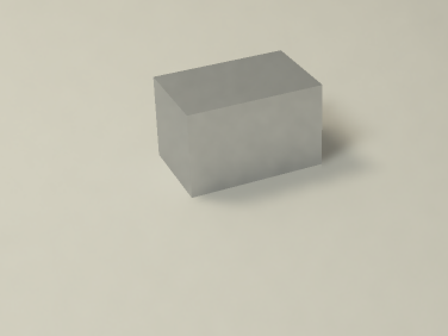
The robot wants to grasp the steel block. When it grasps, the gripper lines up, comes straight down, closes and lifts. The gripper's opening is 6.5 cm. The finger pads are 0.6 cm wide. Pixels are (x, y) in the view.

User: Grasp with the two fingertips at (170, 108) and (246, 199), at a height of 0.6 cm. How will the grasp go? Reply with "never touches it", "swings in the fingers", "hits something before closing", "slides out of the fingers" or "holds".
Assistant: holds
